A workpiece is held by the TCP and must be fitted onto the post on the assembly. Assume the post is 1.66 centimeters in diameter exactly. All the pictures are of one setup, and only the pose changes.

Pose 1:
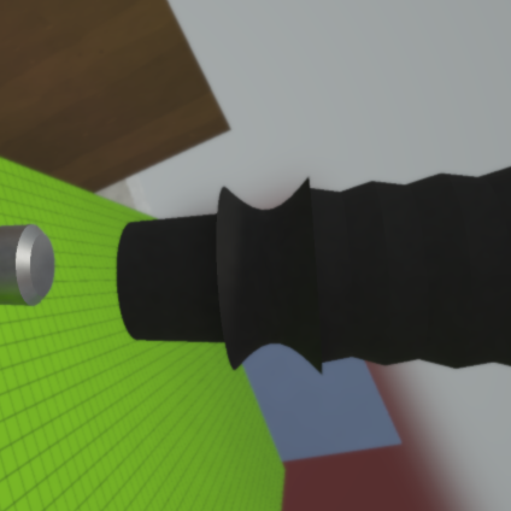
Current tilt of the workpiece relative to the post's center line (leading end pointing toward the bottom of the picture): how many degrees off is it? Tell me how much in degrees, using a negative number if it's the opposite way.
2.7
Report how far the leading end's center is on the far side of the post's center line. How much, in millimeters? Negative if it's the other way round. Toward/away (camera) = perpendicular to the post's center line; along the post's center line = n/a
1
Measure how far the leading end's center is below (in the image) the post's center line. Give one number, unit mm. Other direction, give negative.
3
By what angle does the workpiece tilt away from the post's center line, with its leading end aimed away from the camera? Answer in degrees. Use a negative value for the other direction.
2.5

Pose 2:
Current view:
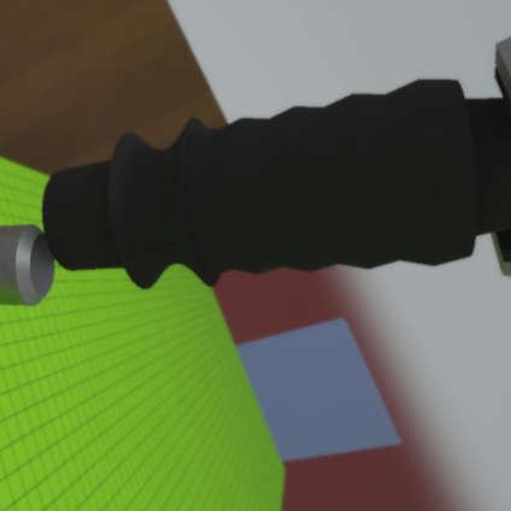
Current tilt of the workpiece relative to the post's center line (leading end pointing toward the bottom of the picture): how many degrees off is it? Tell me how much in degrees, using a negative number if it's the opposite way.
3.8
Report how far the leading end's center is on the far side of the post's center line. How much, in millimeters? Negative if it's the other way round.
10
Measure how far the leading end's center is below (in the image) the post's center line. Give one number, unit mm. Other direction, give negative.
-9
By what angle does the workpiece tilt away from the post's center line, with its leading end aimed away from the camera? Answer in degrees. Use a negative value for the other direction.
7.3
